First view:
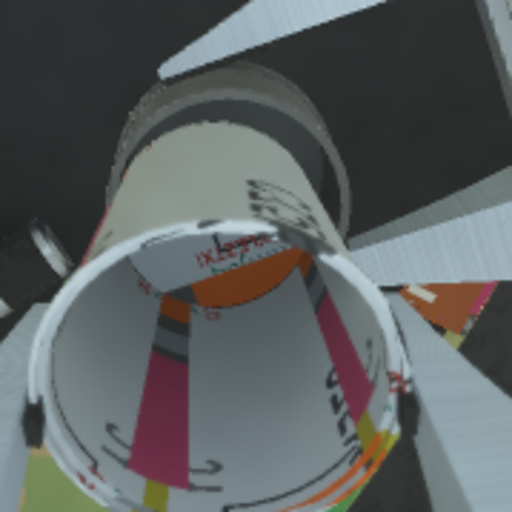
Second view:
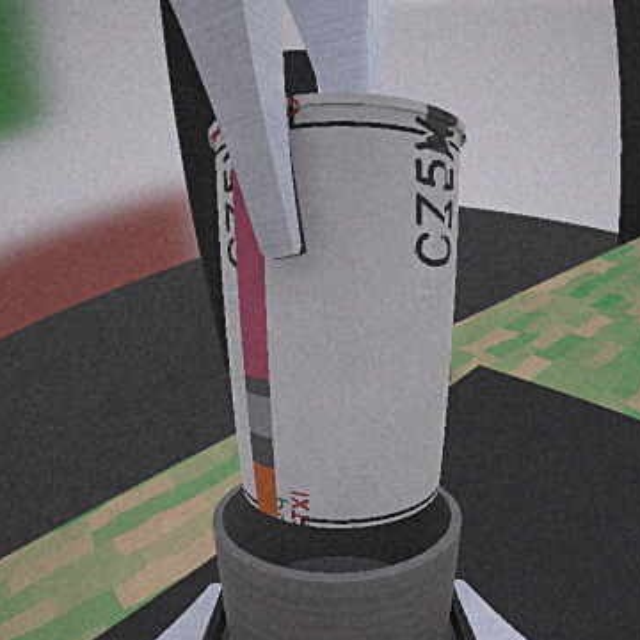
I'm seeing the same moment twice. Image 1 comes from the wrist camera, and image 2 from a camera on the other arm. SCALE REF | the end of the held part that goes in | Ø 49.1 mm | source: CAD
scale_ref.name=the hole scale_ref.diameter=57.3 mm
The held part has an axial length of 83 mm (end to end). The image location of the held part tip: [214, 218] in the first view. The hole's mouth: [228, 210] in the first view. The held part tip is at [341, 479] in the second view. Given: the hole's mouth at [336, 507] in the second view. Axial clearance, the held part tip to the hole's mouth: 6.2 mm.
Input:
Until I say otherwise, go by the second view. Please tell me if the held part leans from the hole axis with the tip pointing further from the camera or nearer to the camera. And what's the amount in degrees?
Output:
0.0°

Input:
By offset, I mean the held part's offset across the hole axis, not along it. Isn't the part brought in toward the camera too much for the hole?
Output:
No

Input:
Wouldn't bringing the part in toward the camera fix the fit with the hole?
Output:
Yes

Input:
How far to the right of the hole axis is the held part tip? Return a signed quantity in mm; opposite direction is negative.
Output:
1.2

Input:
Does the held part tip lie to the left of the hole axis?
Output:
No
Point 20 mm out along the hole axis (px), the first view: [231, 237]
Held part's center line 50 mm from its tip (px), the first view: [217, 305]
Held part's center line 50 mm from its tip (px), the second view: [339, 275]
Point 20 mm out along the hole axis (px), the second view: [335, 431]
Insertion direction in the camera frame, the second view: [0.01, 0.95, 0.32]
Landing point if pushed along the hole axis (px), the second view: [341, 501]
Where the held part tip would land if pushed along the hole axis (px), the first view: [214, 210]

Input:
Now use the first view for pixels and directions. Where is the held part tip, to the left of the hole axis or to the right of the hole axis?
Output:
Left

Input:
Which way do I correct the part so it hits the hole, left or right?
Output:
right
